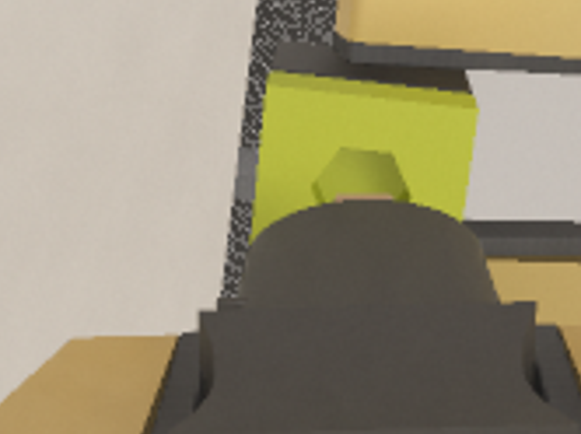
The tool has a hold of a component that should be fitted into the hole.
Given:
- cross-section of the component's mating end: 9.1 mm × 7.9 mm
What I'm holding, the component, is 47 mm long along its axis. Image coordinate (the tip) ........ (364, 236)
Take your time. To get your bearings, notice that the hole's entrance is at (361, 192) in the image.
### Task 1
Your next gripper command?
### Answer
Roll the component 8° clockwise, as seen from its rear end. Then push it straight in.
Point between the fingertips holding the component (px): (369, 364)
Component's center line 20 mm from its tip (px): (367, 324)
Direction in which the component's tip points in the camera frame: [-0.02, -0.29, 0.96]
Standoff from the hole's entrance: 13.0 mm
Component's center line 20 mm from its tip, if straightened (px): (366, 324)
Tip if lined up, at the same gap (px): (362, 236)
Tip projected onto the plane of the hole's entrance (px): (363, 192)
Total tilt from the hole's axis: 0°
